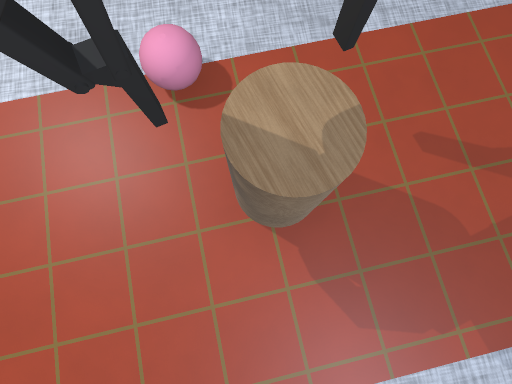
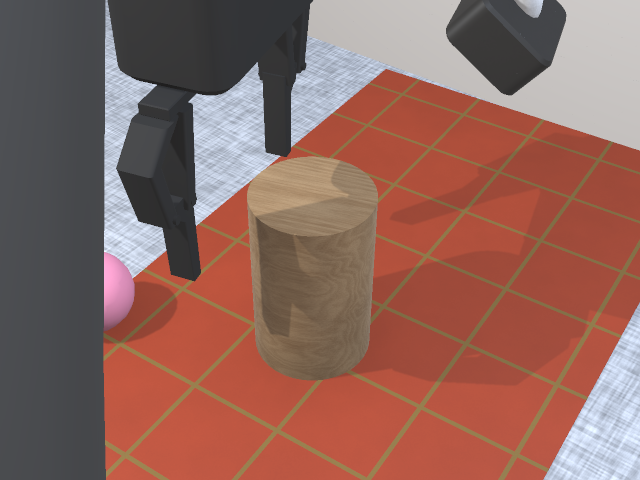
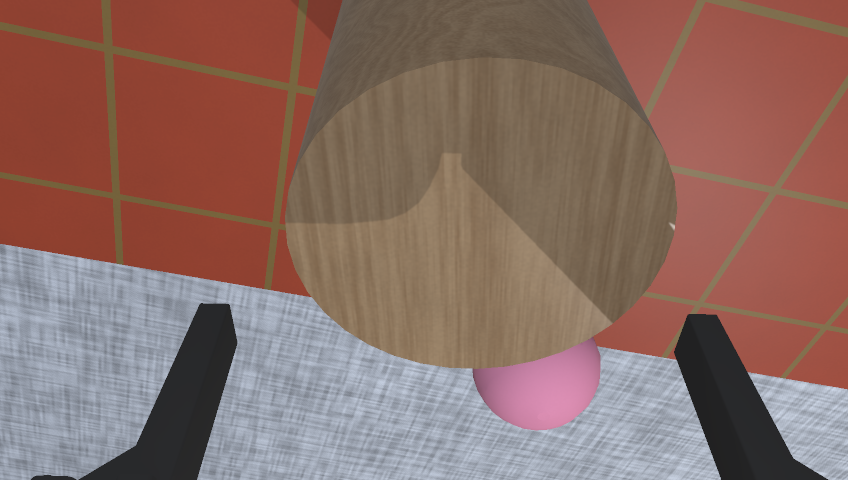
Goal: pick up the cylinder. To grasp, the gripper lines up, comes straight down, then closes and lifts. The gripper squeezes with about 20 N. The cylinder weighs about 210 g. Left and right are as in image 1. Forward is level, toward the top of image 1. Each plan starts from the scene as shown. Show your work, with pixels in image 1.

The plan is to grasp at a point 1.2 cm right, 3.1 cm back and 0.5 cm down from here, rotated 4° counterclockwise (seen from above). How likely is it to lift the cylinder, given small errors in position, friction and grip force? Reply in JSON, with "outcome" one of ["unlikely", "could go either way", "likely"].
Open fingertips: [188, 175] and [357, 90]
Their height above the table: 7.7 cm
Way in: clear.
The fingers overlap it by 2.6 cm from their tips.
Width at the pads: 6.4 cm
Once gripped, the pads press on it about 5° from head-on.
Weight: about 210 g
Center of mass: [282, 163], 1.1 cm horizontally from the middle of where it's gripped
The pads can hold that.
Answer: {"outcome": "likely"}

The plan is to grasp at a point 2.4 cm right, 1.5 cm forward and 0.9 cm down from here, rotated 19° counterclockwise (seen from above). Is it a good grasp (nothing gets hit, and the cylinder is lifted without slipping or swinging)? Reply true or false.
Open fingertips: [230, 119] and [353, 11]
Their height above the table: 7.2 cm
Way in: a finger hits the cylinder at [224, 106].
Answer: false

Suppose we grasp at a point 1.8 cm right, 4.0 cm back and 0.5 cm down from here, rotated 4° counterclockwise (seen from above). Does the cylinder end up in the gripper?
Open fingertips: [199, 193] and [369, 105]
Their height above the table: 7.7 cm
Way in: clear.
The fingers overlap it by 2.7 cm from their tips.
Width at the pads: 6.5 cm
Once gripped, the pads press on it head-on.
Weight: about 210 g
Center of mass: [282, 163], 0.0 cm horizontally from the middle of where it's gripped
The pads can hold that.
Answer: Yes.

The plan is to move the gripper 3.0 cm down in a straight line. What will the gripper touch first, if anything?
Path of the gripper's tip: [253, 76] to [253, 104]
Height above the table: 8.2 cm to 5.1 cm
Nothing is in the way.
Answer: Nothing

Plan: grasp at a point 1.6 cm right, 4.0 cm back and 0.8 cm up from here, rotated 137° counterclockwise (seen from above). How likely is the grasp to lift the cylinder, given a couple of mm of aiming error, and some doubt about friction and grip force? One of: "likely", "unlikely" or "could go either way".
Open fingertips: [186, 108] and [390, 169]
Their height above the table: 9.0 cm
Way in: clear.
The fingers overlap it by 1.4 cm from their tips.
Width at the pads: 6.5 cm
Once gripped, the pads press on it head-on.
Weight: about 210 g
Center of mass: [282, 163], 0.1 cm horizontally from the middle of where it's gripped
The pads can hold that.
Answer: likely

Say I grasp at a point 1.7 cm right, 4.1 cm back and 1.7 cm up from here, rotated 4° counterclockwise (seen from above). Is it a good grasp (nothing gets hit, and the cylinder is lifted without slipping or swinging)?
Open fingertips: [187, 184] and [384, 84]
Their height above the table: 9.9 cm
Way in: clear.
The fingers overlap it by 0.4 cm from their tips.
Width at the pads: 6.5 cm
Once gripped, the pads press on it head-on.
Weight: about 210 g
Center of mass: [282, 163], 0.2 cm horizontally from the middle of where it's gripped
The pads can hold that.
Answer: Yes

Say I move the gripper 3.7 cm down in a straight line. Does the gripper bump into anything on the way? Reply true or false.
Path of the gripper's tip: [253, 76] to [253, 109]
Height above the table: 8.2 cm to 4.5 cm
Nothing is in the way.
Answer: false

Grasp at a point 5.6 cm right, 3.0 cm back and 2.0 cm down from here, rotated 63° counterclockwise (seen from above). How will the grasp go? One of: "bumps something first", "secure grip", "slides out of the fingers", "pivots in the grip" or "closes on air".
Open fingertips: [350, 230] and [346, 63]
Their height above the table: 6.2 cm
Way in: clear.
The fingers overlap it by 4.1 cm from their tips.
They meet a corner or a slope.
That's too steep for friction to hold.
Answer: slides out of the fingers
